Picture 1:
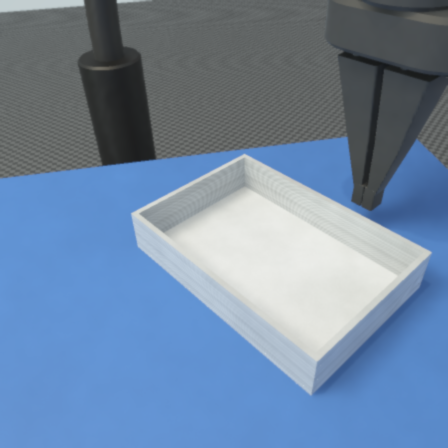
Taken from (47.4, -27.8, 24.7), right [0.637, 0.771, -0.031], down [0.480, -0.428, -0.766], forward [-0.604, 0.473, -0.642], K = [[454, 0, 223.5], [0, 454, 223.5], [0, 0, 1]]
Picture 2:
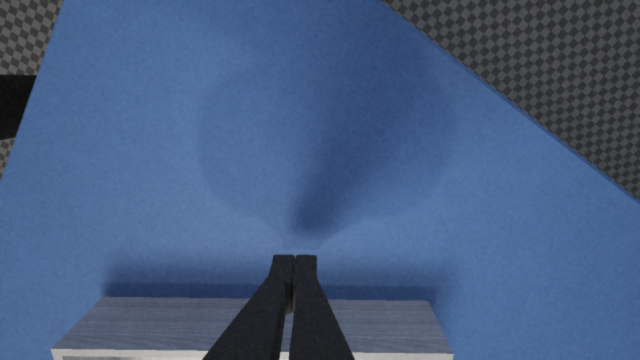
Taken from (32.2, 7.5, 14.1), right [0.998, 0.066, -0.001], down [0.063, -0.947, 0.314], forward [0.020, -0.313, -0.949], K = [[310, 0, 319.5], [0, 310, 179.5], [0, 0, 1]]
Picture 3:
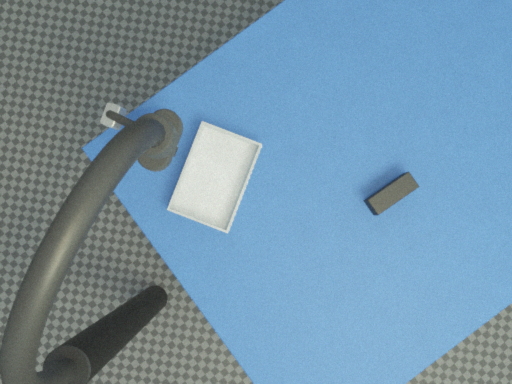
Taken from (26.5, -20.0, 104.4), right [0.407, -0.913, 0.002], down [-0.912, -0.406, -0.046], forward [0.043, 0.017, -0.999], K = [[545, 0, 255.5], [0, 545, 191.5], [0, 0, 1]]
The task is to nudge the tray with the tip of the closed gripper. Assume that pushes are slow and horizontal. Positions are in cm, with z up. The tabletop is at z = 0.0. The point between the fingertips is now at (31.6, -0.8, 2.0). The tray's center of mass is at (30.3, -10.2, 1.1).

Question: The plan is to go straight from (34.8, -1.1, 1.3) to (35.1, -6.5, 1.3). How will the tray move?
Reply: It slides, and turns clockwise by about 15° (seen from above).
